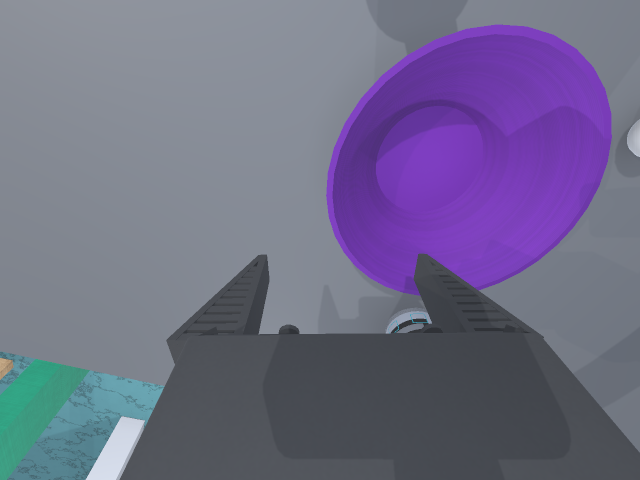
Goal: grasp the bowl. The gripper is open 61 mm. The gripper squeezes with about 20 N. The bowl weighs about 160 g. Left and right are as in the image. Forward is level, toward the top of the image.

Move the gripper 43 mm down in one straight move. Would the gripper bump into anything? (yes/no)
no

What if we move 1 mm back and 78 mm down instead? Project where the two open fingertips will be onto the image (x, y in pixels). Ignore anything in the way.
[285, 199] and [380, 199]

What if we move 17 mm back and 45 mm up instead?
[252, 395] and [448, 393]

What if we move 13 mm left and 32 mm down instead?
[251, 231] and [371, 231]

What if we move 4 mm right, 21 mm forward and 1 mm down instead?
[274, 221] and [433, 220]

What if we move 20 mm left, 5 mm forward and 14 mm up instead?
[205, 279] and [373, 277]

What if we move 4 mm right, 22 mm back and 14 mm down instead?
[284, 288] and [408, 287]

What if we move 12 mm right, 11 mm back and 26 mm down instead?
[300, 256] and [421, 255]
